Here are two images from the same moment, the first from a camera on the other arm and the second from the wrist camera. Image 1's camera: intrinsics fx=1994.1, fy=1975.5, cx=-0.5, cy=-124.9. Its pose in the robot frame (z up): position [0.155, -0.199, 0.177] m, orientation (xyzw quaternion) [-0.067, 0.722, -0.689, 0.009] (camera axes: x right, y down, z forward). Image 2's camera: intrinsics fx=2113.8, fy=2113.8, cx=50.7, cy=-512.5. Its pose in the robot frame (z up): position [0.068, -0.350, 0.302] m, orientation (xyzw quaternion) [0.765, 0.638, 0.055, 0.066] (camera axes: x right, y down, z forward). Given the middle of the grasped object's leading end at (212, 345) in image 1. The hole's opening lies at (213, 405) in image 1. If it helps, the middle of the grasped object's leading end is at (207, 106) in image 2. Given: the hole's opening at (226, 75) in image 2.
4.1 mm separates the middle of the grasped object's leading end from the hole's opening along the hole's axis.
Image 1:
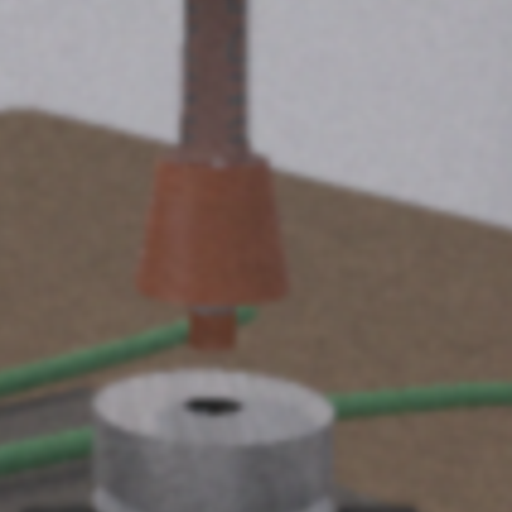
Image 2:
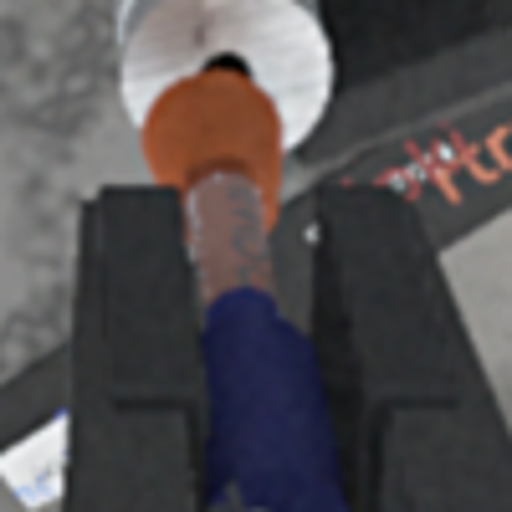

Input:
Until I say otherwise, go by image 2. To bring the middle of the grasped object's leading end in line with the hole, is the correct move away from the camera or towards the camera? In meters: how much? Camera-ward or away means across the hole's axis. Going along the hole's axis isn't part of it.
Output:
0.0001 m towards
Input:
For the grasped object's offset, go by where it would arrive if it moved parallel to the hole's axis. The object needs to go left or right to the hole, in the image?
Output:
Right
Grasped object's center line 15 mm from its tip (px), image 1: (214, 154)
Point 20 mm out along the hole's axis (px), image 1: (215, 148)
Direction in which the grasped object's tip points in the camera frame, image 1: [-0.01, 1.00, 0.04]
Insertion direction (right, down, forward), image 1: [-0.01, 1.00, 0.04]
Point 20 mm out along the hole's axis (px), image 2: (250, 207)
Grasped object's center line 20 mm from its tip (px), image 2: (230, 245)
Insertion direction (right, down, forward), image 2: [-0.01, -0.25, 0.97]
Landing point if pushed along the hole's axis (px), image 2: (203, 80)
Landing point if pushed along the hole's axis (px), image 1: (211, 397)
